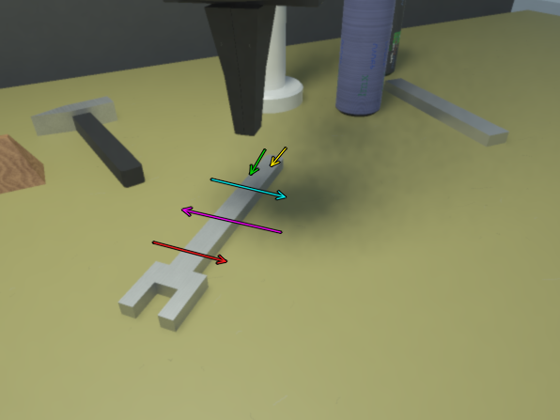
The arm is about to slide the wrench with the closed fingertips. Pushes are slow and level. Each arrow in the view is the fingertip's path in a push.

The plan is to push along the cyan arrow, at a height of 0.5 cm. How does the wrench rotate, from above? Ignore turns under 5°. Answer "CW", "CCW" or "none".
CW
